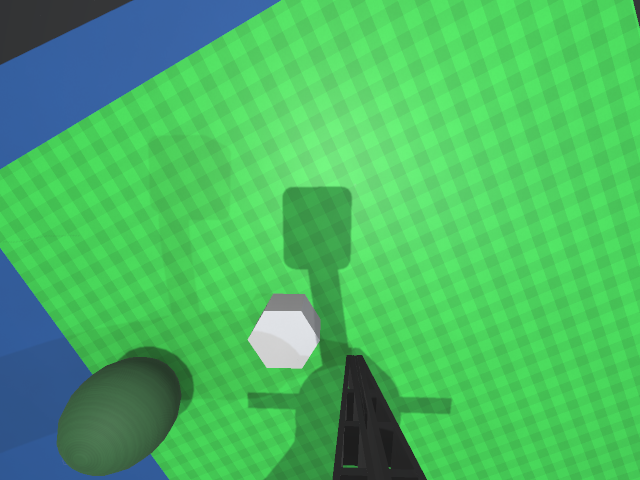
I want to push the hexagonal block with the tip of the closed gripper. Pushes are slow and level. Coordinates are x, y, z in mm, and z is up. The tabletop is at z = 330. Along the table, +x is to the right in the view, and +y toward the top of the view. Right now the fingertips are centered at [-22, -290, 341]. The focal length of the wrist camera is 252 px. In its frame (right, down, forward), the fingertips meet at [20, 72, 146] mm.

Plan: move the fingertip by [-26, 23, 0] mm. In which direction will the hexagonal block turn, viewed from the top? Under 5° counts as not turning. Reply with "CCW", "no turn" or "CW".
CCW

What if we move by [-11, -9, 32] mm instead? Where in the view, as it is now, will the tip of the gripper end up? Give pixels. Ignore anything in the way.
[337, 426]

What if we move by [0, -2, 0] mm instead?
[354, 367]

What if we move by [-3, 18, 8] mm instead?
[351, 343]
